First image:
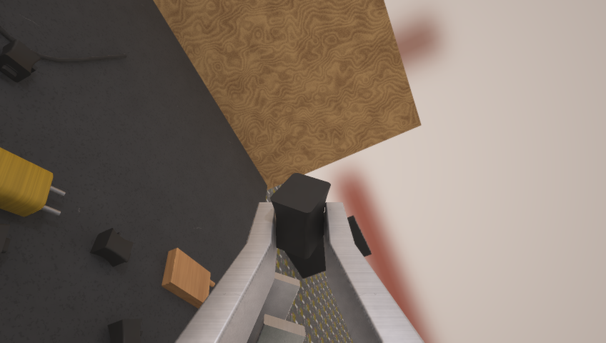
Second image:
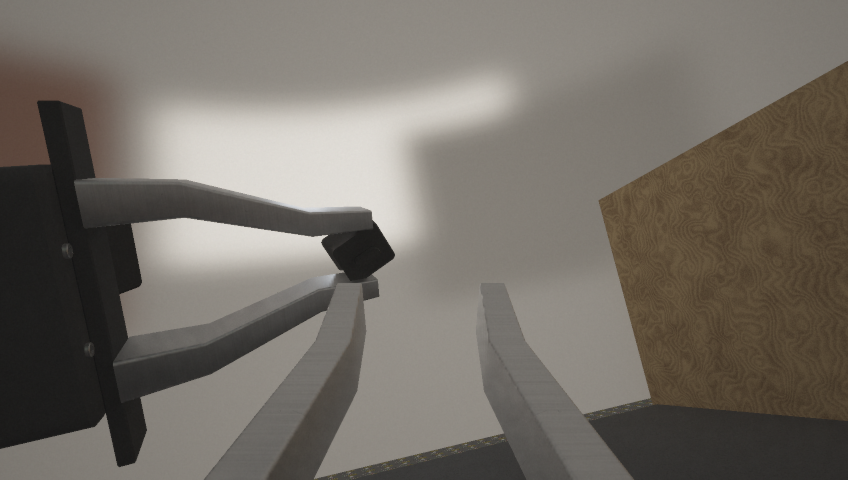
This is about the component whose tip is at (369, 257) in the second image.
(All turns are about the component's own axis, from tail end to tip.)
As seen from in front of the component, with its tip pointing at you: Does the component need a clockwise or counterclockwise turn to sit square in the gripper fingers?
clockwise
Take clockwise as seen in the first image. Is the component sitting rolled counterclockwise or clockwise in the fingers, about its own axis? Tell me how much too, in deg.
clockwise, 27 deg
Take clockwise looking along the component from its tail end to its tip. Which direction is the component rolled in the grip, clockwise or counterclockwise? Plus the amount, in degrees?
clockwise, 27 deg
